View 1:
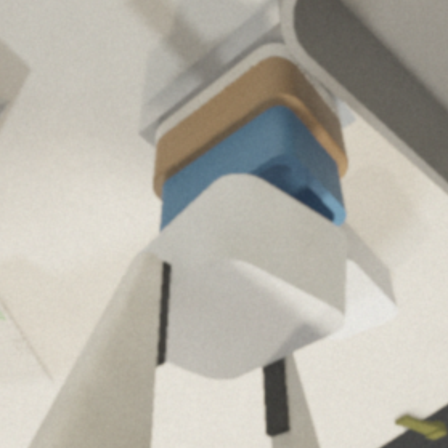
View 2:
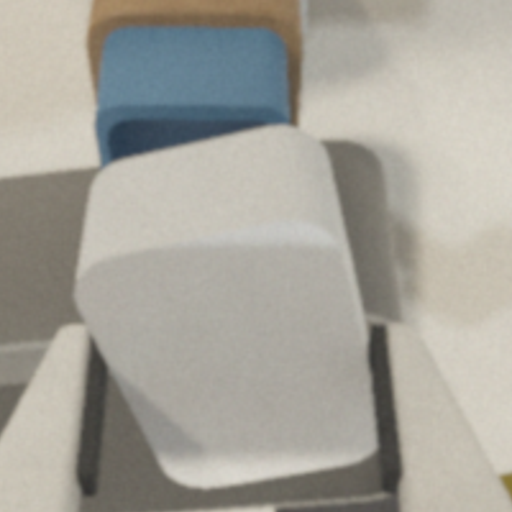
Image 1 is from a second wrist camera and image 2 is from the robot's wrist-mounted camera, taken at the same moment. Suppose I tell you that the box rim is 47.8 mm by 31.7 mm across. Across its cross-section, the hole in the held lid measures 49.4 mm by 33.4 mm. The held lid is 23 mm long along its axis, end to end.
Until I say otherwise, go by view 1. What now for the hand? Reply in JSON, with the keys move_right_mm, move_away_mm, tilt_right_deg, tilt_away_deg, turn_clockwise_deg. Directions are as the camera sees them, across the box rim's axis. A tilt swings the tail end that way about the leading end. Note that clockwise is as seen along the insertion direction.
{"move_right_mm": 5.0, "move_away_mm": 5.8, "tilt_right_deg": 8, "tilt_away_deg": -5, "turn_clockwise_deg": 14}
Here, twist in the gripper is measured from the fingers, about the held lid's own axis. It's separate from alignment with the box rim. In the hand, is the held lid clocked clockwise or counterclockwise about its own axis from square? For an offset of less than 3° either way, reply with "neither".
counterclockwise
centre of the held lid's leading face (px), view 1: (233, 254)
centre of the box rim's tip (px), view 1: (251, 227)
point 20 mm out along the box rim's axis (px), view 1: (253, 282)
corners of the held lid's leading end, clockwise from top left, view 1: (123, 266), (235, 161), (361, 240), (232, 317)
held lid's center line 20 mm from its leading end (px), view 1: (223, 320)
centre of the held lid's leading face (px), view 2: (239, 274)
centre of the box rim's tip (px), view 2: (196, 211)
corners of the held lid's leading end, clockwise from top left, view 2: (75, 169), (318, 114), (373, 359), (179, 395)
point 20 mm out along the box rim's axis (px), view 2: (193, 299)
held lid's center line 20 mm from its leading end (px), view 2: (241, 359)
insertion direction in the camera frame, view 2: [-0.02, -0.82, 0.57]
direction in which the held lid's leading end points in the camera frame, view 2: [-0.03, -0.72, 0.70]
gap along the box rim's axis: 15.1 mm
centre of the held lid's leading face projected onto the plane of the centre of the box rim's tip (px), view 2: (239, 209)
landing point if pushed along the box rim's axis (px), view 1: (232, 213)
